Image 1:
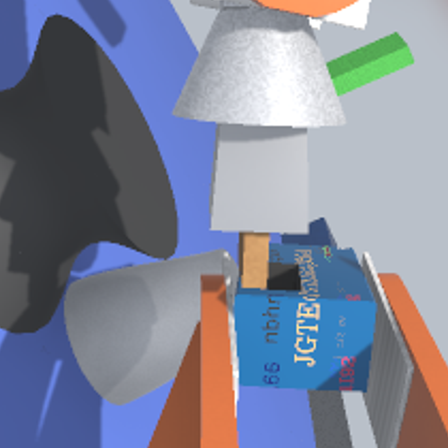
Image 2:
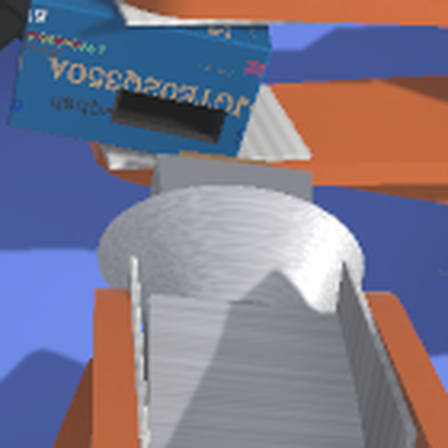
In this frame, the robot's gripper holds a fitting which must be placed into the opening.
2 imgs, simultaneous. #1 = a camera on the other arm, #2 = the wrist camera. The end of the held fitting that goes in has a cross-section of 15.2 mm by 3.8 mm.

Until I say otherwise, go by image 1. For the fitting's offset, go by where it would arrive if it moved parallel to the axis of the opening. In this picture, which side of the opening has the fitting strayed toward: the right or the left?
It has strayed toward the left.
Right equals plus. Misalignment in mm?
-5.3 mm
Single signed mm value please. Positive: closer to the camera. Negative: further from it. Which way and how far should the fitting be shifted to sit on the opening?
-10.5
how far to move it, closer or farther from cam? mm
farther, 10.5 mm
